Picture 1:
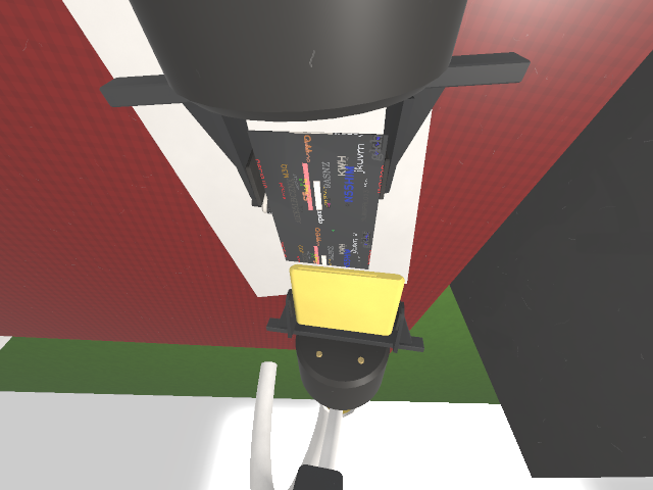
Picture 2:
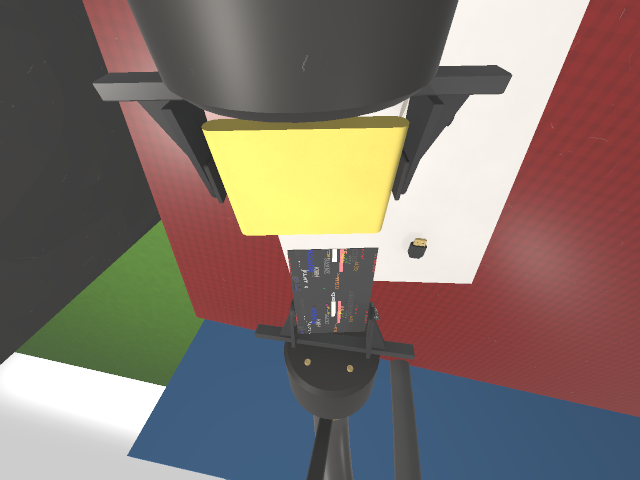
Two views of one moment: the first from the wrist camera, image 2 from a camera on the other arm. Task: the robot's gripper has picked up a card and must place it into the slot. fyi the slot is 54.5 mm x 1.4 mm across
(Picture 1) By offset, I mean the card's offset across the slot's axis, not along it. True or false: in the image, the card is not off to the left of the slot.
False
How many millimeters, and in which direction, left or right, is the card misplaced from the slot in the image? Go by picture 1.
7.0 mm, left
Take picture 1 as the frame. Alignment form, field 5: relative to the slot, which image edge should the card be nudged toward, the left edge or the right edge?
Right edge
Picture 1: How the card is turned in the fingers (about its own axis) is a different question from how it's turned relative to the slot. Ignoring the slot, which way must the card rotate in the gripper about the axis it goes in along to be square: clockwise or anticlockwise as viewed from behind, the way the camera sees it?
anticlockwise
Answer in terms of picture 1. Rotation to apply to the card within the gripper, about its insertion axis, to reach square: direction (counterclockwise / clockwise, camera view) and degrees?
counterclockwise, 10°
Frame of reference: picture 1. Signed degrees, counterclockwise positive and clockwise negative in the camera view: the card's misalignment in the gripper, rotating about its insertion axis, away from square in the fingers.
-10°
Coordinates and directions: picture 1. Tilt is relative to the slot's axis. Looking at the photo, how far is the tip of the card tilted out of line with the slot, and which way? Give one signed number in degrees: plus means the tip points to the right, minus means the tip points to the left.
2°
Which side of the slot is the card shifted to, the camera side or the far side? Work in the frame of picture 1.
The camera side, 4.0 mm.
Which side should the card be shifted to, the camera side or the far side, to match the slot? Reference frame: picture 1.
The far side, 4.0 mm.
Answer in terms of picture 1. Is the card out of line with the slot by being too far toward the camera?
Yes
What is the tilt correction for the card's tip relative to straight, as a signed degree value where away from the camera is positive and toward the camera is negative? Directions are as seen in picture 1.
-13°
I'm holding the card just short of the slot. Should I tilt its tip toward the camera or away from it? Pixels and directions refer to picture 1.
Toward the camera.
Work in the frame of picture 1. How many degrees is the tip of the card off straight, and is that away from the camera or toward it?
13°, away from the camera
